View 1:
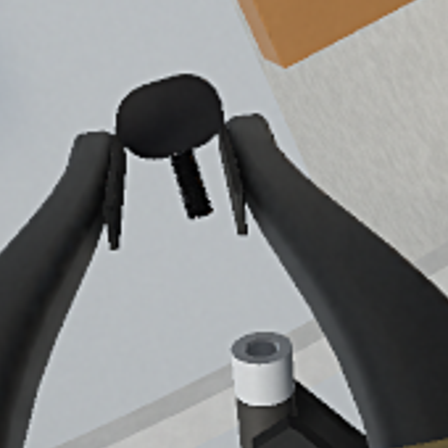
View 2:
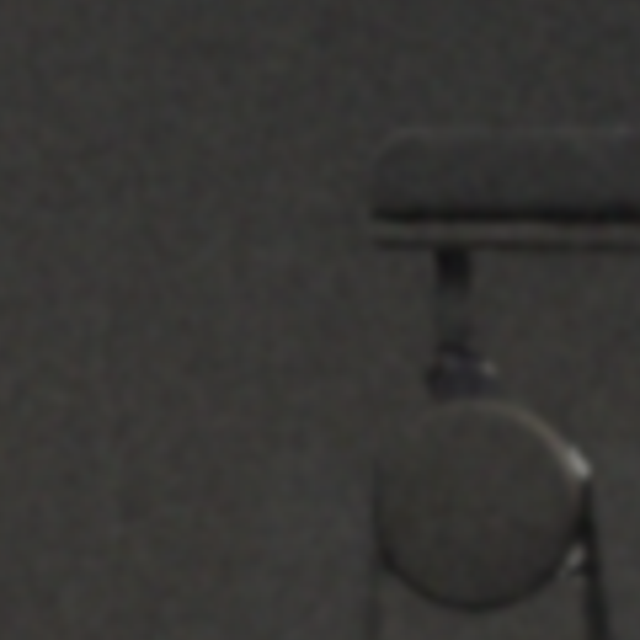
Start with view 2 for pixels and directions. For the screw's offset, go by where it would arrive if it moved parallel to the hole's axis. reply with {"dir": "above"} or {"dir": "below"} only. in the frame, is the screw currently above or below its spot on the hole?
{"dir": "above"}

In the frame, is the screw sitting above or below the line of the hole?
Above

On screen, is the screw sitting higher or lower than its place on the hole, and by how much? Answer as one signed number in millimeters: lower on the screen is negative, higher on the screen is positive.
+8.8 mm

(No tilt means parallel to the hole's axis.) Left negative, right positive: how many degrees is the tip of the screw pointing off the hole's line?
10.3°

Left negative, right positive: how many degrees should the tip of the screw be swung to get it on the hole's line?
-10.3°

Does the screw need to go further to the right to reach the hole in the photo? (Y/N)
Y

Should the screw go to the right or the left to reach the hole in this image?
The right

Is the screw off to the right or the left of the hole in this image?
The left

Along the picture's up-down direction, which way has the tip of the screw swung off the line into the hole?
Downward

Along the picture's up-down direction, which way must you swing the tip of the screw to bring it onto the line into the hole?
Upward

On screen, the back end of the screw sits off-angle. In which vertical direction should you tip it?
Down
